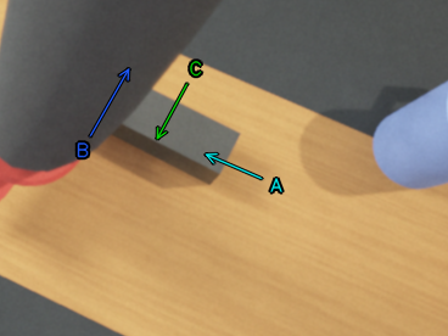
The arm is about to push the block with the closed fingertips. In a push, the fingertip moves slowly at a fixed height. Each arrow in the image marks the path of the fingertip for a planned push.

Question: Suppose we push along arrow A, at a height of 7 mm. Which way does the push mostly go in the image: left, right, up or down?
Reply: left

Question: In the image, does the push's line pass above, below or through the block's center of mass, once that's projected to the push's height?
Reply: Through it

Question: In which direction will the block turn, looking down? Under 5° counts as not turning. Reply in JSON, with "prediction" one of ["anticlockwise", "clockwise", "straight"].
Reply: {"prediction": "straight"}
